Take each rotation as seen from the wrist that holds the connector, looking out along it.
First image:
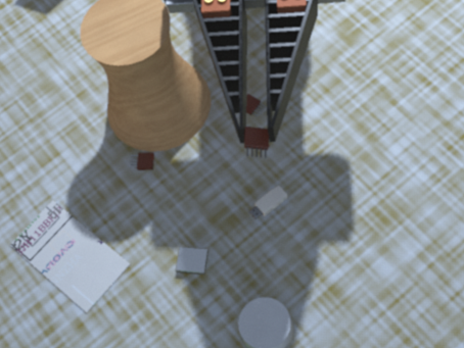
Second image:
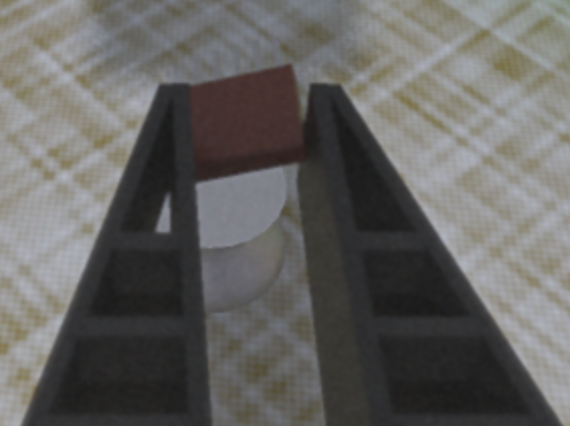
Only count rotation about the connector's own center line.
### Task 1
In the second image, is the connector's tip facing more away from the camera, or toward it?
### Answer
Away

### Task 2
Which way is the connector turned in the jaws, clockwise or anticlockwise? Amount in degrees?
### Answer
18° anticlockwise

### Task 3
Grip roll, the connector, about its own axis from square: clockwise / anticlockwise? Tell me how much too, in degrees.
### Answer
18° anticlockwise
